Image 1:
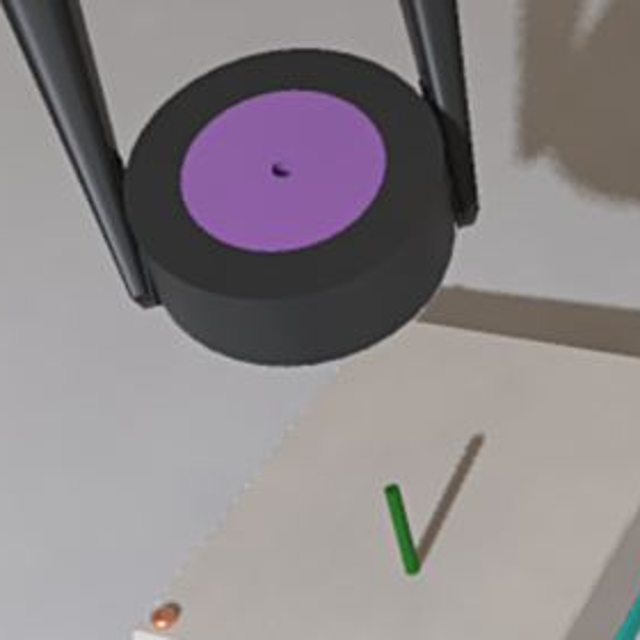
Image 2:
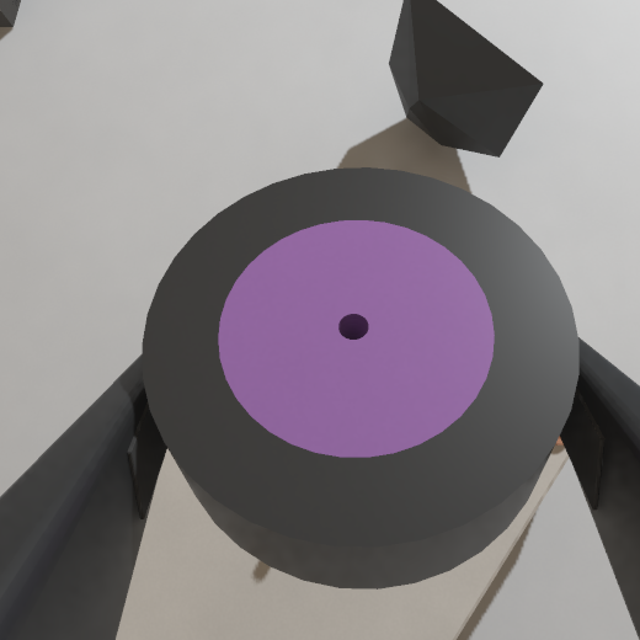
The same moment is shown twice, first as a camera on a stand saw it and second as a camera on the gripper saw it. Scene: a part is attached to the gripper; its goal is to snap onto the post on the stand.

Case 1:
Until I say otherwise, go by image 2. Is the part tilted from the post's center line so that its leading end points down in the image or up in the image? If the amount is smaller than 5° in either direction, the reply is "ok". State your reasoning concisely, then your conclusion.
Leading end at (356, 395)
20 mm back along its center line: (353, 332)
If it were straight, that would be at (355, 373)
The difference has a component of 42.9 px up in the image
At about 7.16 px/mm, that's 42.9 / 7.16 = 6.0 mm
Its rear end leans asin(6.0 / 20) = 17° that way, so its leading end points down in the image
So: Down
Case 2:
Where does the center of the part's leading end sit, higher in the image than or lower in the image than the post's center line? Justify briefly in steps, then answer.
Leading end at (356, 395), post at (339, 410)
Gap along the axis ≈ 61.3 mm
Pushed straight on, it lands at (359, 434)
Its miss has a component of 24.3 px down in the image
Scale that way ≈ 4.25 px/mm
Offset = 24.3 / 4.25 = 5.7 mm
So: Lower
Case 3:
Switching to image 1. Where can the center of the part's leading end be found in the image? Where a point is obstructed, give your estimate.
(303, 242)
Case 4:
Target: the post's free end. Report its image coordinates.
(391, 489)
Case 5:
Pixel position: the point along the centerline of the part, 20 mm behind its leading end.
(284, 173)
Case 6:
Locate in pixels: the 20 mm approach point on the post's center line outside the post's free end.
(373, 417)
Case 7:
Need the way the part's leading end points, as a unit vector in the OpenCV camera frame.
[0.09, 0.48, 0.87]
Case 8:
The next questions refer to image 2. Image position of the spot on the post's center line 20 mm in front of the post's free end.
(336, 397)
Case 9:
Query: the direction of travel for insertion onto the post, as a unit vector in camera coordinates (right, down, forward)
[0.10, 0.30, 0.95]
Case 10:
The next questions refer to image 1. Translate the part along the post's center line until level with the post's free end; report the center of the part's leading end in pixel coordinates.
(367, 477)
